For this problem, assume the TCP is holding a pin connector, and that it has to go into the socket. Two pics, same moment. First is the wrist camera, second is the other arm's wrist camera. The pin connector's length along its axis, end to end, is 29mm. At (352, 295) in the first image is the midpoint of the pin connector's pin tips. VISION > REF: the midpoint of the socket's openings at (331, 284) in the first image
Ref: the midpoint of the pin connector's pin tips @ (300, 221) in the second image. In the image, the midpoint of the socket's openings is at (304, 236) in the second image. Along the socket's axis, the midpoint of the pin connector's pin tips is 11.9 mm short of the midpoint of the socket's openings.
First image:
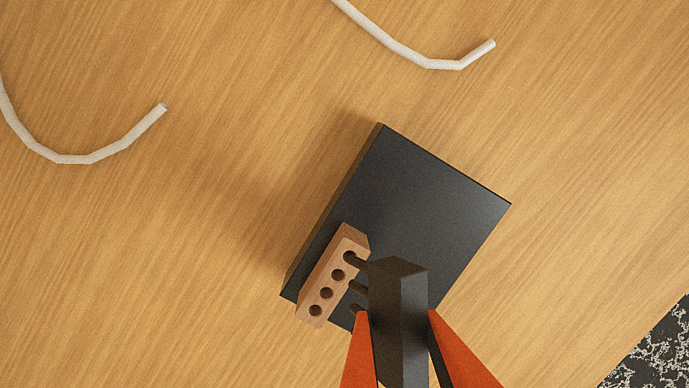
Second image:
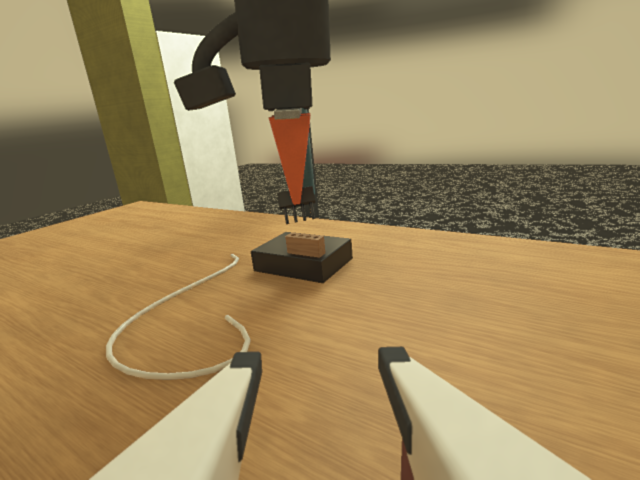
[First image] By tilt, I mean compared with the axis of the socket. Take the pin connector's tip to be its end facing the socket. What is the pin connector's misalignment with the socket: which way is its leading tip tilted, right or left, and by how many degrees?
Left, 29 degrees
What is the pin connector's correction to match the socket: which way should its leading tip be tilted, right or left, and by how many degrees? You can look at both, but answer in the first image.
Right, 29 degrees
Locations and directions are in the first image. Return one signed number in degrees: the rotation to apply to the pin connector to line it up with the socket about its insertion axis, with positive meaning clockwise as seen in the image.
32
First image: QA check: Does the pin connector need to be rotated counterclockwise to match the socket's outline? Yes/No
No
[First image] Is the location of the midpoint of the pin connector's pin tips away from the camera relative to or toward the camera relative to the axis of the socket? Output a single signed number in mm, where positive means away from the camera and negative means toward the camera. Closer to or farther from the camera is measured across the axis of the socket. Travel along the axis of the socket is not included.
-2.1
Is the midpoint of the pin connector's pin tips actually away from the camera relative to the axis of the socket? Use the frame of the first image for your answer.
no
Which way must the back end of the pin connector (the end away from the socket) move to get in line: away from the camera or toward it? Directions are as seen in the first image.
Away from the camera
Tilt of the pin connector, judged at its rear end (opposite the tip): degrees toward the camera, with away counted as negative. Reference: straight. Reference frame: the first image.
6°
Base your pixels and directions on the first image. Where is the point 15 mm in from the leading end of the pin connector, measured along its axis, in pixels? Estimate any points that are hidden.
(381, 314)
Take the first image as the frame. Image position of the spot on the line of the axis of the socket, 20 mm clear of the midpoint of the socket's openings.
(331, 316)
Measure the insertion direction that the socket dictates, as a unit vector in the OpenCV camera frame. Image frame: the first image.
[-0.02, -0.23, 0.97]
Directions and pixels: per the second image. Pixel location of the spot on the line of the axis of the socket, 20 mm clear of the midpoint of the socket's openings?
(301, 214)
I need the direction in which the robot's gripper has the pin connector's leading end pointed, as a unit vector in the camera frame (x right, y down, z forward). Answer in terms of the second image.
[0.18, 0.97, -0.17]
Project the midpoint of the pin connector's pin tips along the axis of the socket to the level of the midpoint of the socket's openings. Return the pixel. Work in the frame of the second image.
(302, 233)
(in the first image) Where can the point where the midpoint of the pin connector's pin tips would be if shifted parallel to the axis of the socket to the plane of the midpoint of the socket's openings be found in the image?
(351, 278)
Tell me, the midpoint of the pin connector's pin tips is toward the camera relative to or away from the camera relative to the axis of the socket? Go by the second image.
away
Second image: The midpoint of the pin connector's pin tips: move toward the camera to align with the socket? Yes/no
yes
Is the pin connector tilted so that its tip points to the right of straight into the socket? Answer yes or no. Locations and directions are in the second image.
yes
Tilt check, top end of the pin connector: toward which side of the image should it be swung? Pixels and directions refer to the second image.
Right
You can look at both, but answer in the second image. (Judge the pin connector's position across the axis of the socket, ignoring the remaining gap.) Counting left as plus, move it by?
-1.8 mm
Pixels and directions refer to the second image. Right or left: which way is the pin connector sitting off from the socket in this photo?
left
